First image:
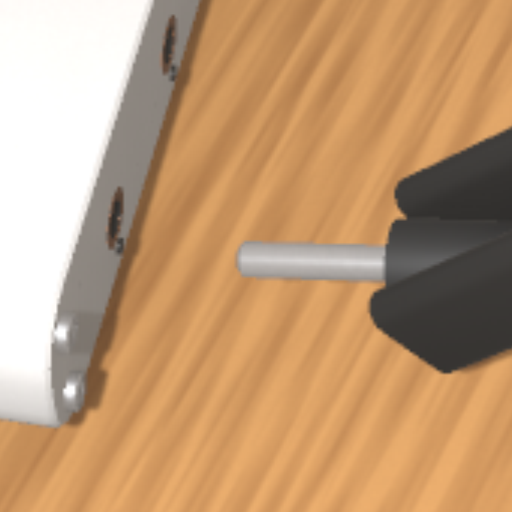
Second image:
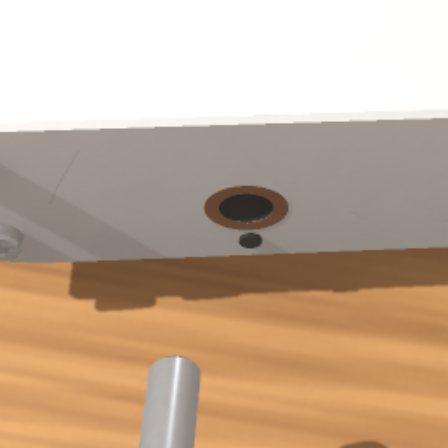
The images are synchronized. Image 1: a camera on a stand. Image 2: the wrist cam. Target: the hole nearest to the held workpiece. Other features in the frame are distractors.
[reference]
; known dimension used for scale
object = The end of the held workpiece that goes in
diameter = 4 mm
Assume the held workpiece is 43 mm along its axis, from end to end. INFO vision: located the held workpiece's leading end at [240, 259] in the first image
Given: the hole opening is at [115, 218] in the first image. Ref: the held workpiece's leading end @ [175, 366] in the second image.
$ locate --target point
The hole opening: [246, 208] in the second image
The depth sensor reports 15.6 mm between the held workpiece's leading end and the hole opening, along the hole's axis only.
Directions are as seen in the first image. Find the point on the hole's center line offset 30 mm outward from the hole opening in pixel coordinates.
[377, 257]
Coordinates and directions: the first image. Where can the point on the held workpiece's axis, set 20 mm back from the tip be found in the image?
[415, 264]
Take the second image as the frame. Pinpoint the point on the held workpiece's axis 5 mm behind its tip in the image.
[169, 421]
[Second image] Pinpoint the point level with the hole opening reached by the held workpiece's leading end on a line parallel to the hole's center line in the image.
[187, 195]
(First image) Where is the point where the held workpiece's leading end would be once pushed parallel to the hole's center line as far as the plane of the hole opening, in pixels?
[103, 238]
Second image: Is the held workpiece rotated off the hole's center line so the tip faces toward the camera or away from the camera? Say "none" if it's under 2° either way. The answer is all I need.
Away
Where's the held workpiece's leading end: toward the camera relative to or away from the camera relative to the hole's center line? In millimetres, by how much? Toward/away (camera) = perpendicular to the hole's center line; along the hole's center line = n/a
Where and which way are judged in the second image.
Toward, 1.9 mm
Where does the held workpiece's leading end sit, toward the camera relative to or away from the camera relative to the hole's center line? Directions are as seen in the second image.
Toward
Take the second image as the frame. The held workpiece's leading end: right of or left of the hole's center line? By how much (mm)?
Left, 5.0 mm
